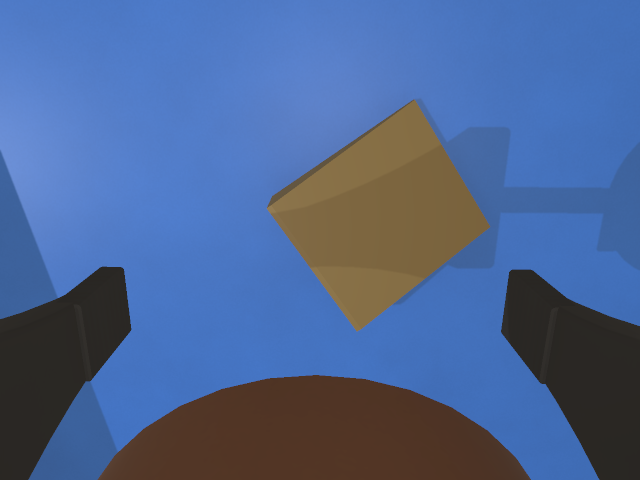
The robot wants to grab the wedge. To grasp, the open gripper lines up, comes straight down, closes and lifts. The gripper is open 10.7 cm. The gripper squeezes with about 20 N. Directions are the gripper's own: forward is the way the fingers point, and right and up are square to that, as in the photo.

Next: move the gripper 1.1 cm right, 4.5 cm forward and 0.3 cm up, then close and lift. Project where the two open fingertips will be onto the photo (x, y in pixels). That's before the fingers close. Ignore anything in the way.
(203, 241) and (488, 243)

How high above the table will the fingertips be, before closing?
1.3 cm

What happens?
It slips out of the fingers as they lift.

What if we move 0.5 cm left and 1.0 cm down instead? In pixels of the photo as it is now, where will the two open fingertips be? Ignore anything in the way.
(116, 329) and (484, 332)

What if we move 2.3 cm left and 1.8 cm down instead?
(57, 355) and (419, 357)

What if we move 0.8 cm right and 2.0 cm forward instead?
(177, 274) and (506, 276)

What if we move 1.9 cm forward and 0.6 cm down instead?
(153, 291) and (480, 293)

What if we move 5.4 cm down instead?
(147, 456) and (483, 457)

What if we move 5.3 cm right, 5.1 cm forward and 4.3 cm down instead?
(314, 344) and (570, 346)
